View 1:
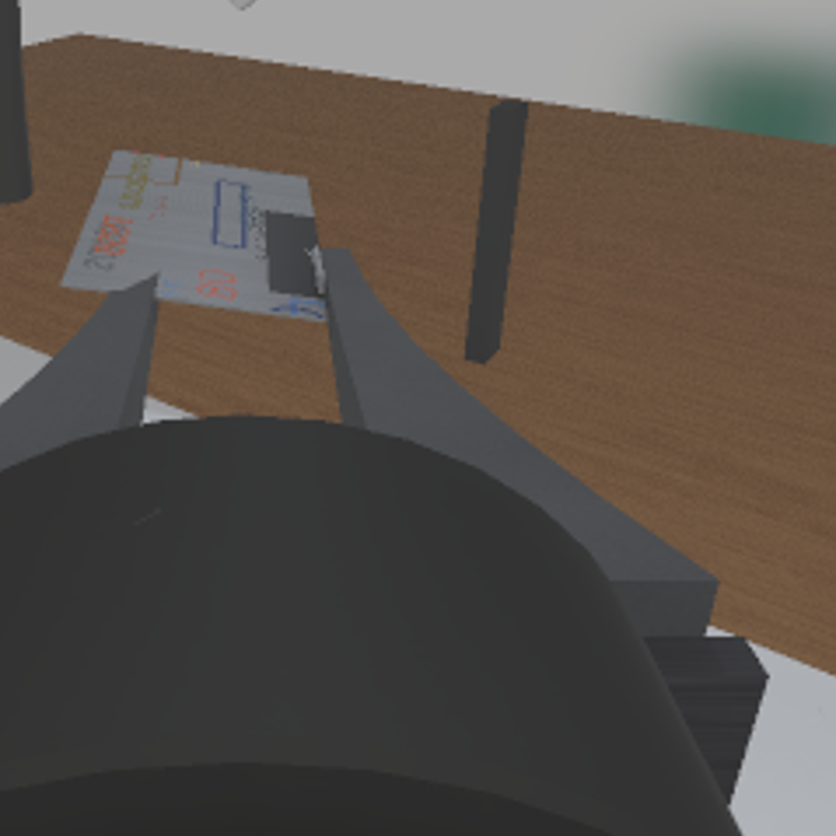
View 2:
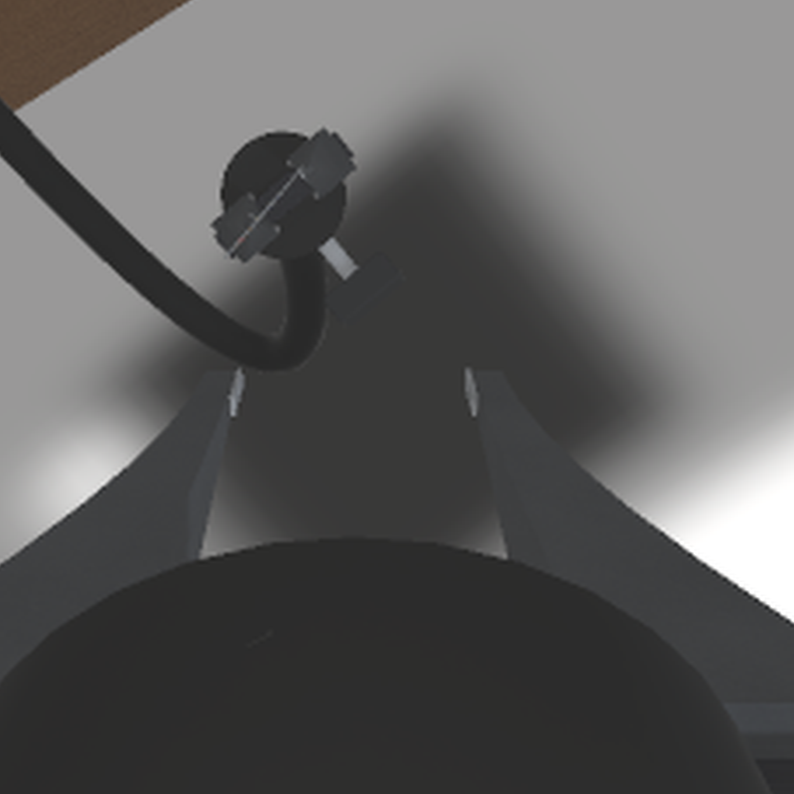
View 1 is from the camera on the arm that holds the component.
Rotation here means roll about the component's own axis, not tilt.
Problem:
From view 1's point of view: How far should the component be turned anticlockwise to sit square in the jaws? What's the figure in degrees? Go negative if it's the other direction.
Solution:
9

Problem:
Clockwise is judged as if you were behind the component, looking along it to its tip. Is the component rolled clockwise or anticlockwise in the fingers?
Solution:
Clockwise

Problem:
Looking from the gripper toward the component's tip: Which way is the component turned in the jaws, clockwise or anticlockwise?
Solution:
Clockwise
